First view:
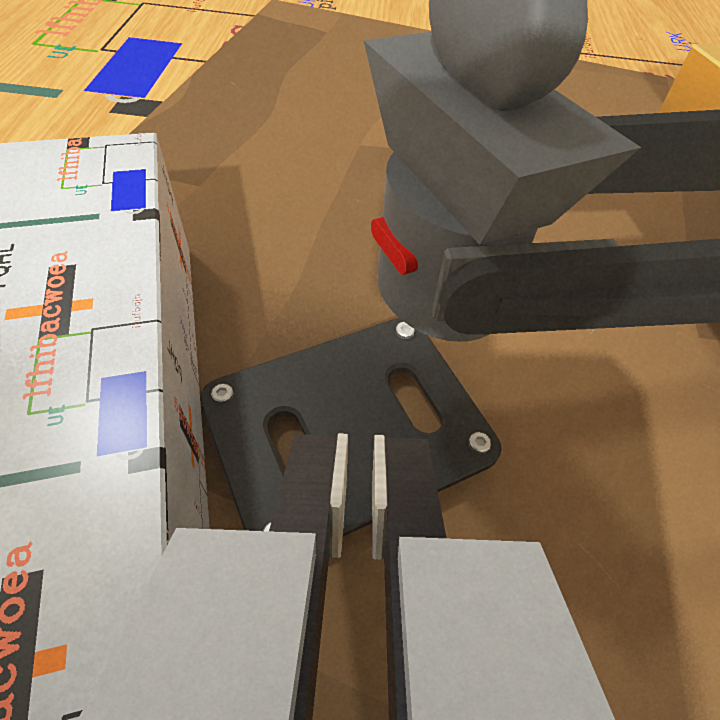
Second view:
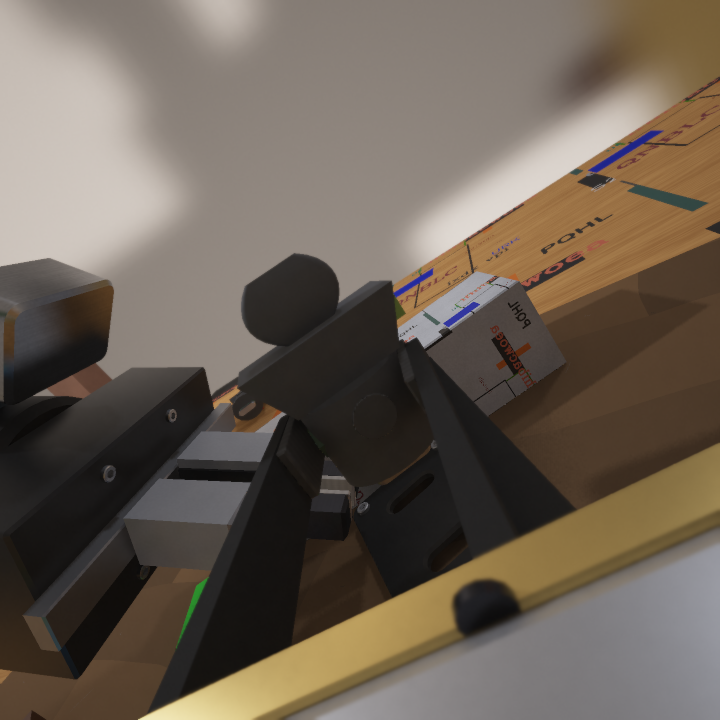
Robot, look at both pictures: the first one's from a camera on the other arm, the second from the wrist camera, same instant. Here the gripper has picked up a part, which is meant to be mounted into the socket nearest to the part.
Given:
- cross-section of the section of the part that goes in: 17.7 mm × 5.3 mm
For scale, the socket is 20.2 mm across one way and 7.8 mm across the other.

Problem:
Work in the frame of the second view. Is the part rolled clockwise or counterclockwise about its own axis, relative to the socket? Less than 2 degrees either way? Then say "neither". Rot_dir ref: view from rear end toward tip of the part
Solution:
neither

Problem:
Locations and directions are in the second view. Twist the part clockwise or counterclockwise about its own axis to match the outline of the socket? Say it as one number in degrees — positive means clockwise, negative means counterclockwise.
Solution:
-1.2
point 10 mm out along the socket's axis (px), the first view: (421, 374)
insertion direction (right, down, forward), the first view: [-0.06, 0.58, 0.81]
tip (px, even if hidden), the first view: (435, 308)
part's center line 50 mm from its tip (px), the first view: (496, 35)
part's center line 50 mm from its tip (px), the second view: (295, 306)

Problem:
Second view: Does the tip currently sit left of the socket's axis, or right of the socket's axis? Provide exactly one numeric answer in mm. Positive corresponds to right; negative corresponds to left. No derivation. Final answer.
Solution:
3

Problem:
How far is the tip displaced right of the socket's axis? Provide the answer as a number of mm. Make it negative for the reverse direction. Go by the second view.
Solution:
3
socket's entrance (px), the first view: (415, 396)
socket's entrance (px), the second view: (453, 542)
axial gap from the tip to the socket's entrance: 30 mm

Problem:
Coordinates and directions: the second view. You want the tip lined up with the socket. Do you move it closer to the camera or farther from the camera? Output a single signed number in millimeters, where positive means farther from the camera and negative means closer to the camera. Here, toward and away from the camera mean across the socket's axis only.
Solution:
1

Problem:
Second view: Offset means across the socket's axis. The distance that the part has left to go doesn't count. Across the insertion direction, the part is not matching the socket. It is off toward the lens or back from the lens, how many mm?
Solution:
Toward the lens, 1 mm.
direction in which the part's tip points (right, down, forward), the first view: [-0.04, 0.62, 0.78]
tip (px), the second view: (404, 464)

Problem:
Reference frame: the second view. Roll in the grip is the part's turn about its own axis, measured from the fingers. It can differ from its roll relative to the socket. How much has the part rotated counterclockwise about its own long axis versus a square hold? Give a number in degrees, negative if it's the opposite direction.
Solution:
17.0
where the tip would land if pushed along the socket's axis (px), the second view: (462, 537)

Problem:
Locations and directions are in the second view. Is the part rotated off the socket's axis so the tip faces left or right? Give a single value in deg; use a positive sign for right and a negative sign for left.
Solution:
-3.4

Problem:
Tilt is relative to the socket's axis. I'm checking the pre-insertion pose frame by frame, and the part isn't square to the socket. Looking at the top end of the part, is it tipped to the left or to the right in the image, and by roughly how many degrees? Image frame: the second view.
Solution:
To the right, about 3.4°
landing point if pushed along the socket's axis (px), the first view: (413, 386)
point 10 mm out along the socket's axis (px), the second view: (434, 519)
